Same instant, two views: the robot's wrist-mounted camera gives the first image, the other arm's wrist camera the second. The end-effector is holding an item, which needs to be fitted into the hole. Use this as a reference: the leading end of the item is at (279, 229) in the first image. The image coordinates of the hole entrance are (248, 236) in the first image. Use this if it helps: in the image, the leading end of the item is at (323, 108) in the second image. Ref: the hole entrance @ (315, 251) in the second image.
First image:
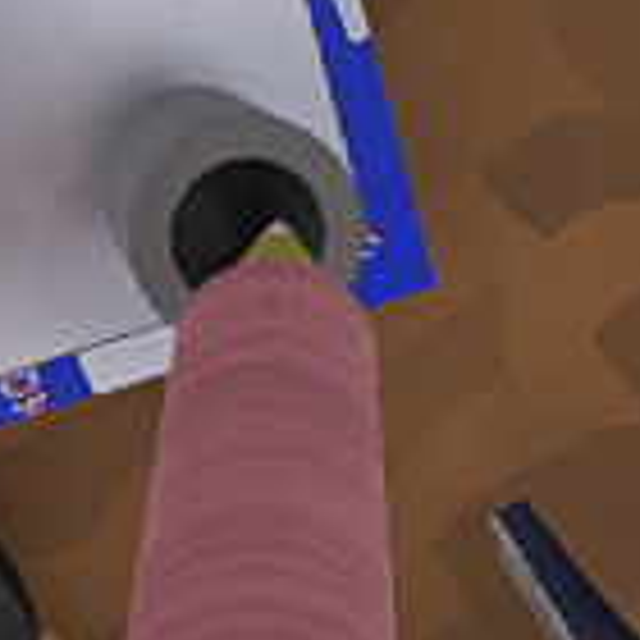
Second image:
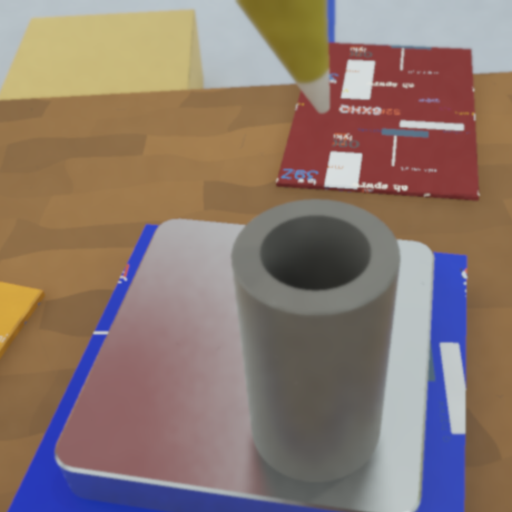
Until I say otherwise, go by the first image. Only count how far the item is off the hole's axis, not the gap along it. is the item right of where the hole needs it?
no
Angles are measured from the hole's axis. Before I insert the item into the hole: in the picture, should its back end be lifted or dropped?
Lifted
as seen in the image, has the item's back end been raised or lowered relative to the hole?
it's been lowered.
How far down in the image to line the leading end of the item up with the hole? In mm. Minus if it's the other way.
5
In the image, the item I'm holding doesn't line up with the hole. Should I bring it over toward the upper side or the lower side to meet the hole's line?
lower
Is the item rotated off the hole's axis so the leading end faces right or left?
right
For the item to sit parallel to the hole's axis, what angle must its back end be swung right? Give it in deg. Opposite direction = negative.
10.9
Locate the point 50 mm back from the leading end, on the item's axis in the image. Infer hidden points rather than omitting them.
(268, 464)
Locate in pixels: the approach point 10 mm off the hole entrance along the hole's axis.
(262, 249)
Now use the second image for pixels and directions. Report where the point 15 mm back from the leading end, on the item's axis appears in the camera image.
(294, 24)
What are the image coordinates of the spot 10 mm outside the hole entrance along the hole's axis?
(315, 205)
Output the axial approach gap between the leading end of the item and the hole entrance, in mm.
25 mm
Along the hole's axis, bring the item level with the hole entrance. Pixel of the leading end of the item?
(322, 233)
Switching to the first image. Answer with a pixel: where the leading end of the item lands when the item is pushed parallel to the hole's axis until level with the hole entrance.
(242, 198)
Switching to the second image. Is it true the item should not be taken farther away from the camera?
Yes
